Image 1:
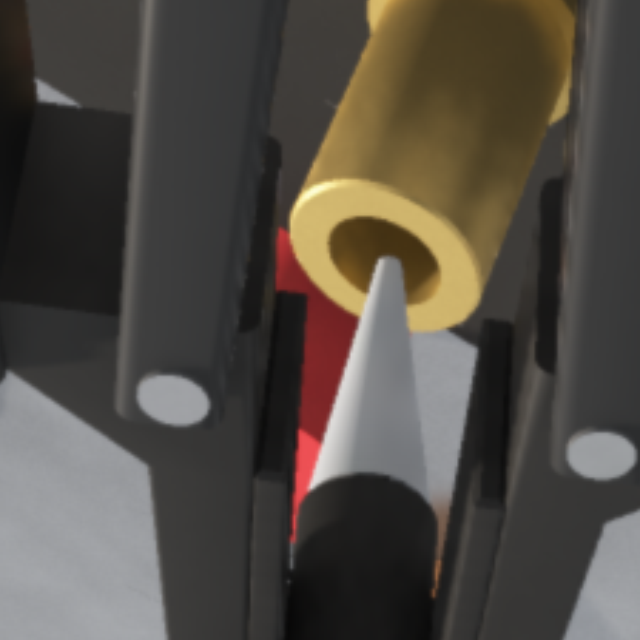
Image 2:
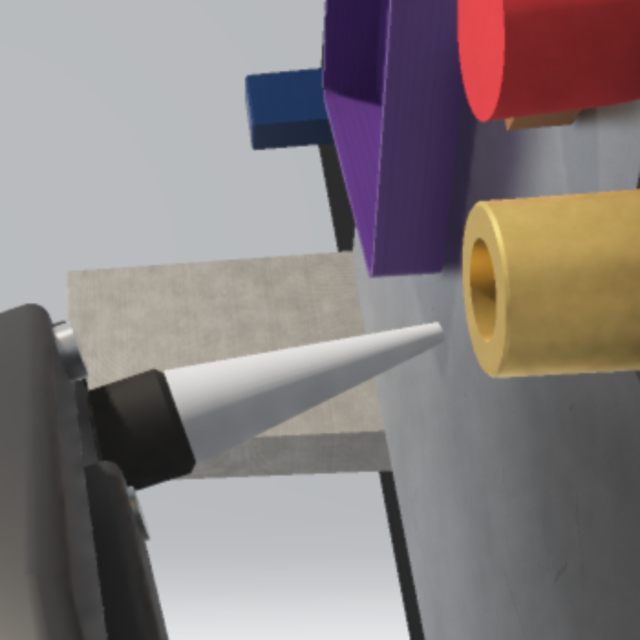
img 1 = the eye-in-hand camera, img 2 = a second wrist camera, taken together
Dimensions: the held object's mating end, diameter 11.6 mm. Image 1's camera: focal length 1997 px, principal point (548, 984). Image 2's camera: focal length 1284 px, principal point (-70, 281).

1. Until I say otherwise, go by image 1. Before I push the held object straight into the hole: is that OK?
No. Swing the held object's back end 13° to the left and 9° further from the camera, pivoting on its tip. Move the held object 1 mm to the left and 8 mm further from the camera. Then slide it straight in.
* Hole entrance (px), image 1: (384, 261)
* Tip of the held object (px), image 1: (389, 265)
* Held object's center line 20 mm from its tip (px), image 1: (376, 423)
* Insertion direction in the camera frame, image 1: [0.29, -0.89, 0.37]
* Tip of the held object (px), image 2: (440, 332)
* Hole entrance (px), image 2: (482, 289)
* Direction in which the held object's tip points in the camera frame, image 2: [0.93, -0.33, -0.15]
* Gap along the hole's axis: 6 mm
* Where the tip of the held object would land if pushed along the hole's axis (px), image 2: (499, 328)
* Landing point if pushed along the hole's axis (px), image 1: (409, 218)
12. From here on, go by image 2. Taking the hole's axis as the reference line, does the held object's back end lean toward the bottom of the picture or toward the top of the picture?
Down
